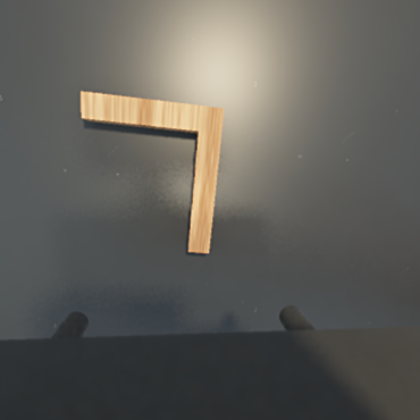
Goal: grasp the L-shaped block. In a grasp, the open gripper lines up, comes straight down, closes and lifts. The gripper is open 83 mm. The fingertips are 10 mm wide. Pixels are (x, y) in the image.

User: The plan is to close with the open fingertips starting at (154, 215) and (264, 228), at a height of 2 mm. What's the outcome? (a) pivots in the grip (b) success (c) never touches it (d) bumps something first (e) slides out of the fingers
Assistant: b
